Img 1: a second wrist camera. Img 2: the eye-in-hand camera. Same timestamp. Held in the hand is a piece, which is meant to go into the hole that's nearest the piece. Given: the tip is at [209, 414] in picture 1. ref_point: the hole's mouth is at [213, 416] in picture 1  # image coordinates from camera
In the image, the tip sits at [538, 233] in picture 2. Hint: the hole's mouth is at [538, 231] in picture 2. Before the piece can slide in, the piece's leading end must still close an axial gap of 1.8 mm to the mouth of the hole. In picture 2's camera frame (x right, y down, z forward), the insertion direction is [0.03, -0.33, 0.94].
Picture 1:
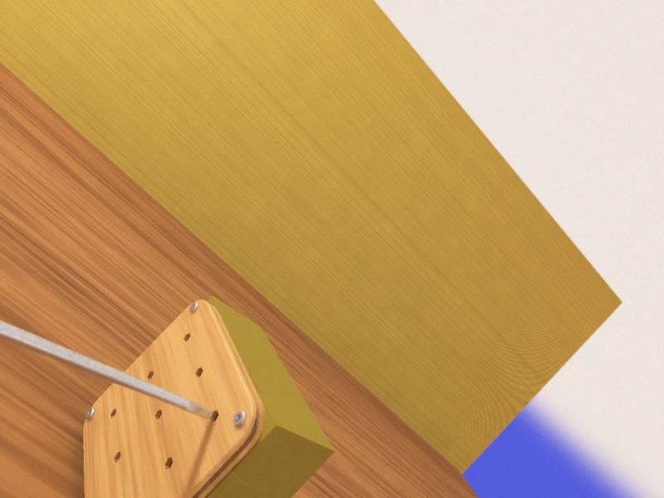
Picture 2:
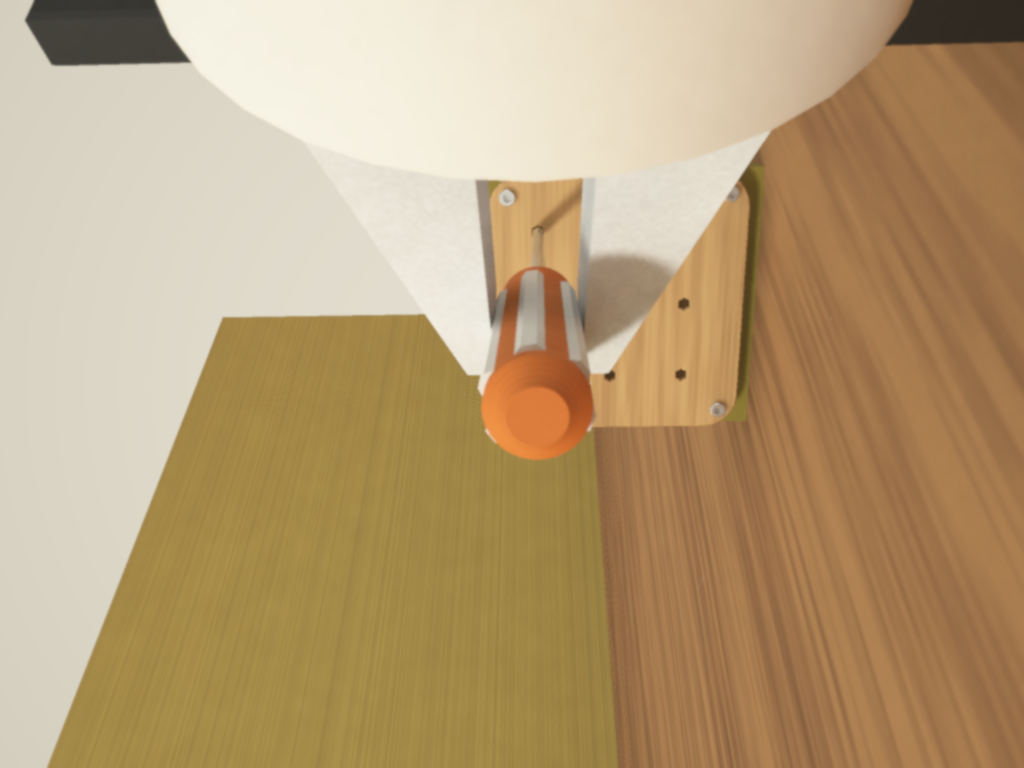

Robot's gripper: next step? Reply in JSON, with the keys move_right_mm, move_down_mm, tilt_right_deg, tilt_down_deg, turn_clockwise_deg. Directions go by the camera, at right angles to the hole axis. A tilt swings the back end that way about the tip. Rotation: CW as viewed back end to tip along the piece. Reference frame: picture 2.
{"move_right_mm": 0.0, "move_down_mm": 0.0, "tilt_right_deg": 0, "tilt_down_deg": 0, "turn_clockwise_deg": 0}
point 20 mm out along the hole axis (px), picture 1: [163, 395]
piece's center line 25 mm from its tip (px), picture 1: [143, 387]
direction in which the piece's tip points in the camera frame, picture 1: [0.54, 0.55, 0.64]
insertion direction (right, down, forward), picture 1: [0.54, 0.55, 0.64]
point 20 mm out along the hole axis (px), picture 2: [538, 244]
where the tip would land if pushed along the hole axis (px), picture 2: [538, 232]
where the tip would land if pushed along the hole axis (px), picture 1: [213, 416]
